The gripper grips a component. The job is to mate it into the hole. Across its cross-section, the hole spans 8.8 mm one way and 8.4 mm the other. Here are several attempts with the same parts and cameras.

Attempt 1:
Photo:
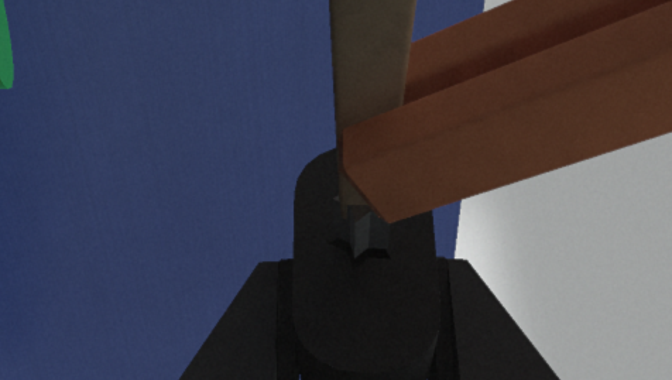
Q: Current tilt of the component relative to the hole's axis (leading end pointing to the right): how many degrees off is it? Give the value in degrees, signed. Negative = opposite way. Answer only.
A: 0
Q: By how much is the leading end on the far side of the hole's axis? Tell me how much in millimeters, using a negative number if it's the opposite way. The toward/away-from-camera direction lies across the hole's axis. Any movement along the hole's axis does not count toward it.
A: 0
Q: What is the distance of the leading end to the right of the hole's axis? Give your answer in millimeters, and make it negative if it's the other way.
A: 0
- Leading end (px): (362, 235)
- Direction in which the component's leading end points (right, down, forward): [0.02, 0.46, 0.89]

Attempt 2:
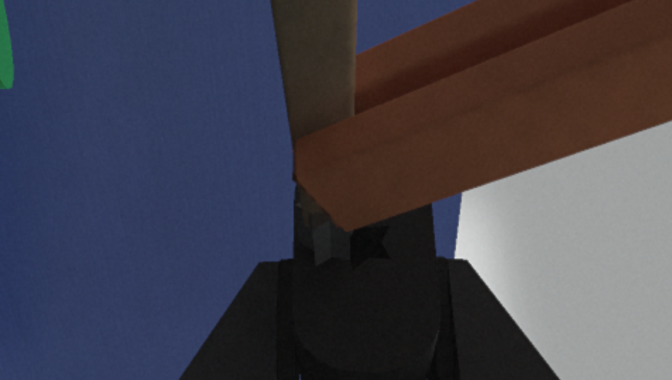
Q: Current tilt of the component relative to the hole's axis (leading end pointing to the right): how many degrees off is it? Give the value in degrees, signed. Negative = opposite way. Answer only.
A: 1
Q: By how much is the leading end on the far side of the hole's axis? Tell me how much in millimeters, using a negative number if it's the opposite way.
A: -1
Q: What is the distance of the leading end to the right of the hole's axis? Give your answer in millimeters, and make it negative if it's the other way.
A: -5
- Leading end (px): (328, 244)
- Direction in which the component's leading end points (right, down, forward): [0.04, 0.49, 0.87]
